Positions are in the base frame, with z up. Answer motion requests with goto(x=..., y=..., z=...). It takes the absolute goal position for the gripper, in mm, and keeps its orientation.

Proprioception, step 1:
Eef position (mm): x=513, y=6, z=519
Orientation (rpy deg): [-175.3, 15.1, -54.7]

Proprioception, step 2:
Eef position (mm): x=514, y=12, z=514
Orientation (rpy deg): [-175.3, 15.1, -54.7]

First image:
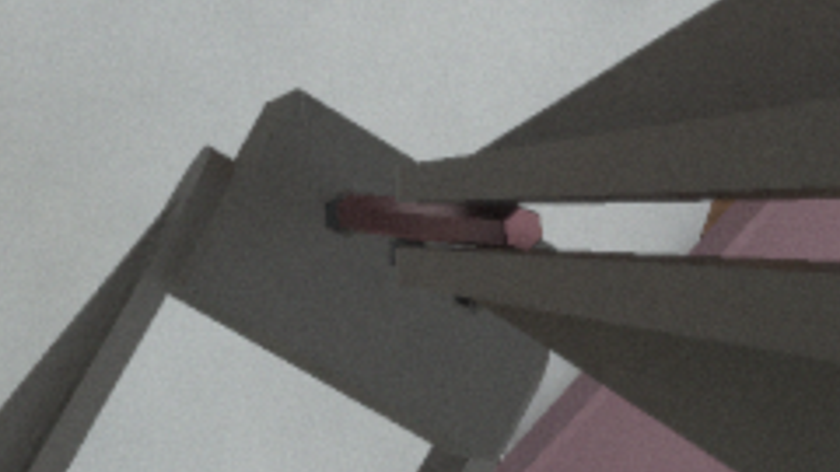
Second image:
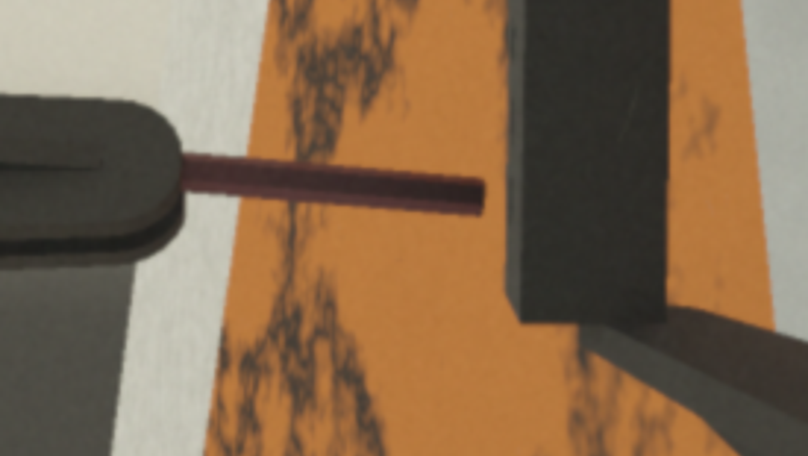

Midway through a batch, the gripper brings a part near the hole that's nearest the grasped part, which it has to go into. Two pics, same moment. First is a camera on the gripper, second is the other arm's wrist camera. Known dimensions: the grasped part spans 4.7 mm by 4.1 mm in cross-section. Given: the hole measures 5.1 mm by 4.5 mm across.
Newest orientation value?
[-175.3, 15.1, -54.7]
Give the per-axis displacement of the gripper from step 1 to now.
x=1, y=6, z=-5
